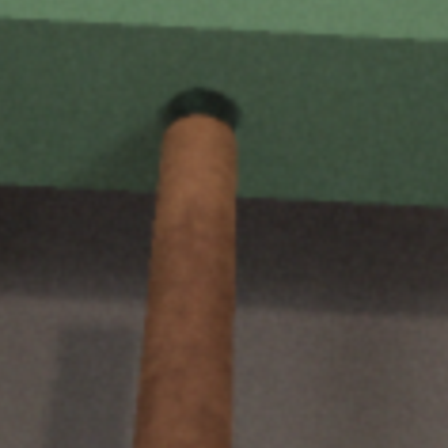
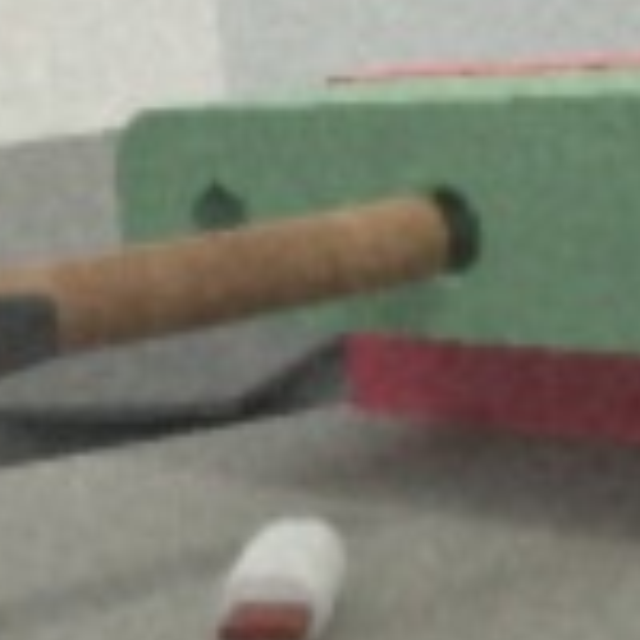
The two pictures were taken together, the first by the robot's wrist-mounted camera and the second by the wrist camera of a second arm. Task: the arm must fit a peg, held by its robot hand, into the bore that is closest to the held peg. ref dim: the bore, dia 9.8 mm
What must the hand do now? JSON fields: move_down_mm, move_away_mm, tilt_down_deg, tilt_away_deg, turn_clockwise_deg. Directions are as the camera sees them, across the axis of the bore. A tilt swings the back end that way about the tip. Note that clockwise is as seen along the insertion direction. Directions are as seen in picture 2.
{"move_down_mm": 0.1, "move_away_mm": 0.0, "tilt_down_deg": 0, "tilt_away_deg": 0, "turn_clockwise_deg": 0}
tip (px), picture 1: (199, 145)
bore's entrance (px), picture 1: (200, 124)
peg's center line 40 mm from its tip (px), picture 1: (183, 437)
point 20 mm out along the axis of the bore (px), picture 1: (194, 243)
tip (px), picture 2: (418, 239)
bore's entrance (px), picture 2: (444, 235)
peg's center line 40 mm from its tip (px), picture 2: (131, 295)
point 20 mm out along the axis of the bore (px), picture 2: (312, 261)
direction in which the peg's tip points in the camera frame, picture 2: [0.80, -0.04, 0.60]
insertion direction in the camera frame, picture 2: [0.80, -0.04, 0.60]
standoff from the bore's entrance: 4.2 mm
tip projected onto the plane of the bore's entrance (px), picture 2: (444, 234)
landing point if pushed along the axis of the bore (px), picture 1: (200, 123)
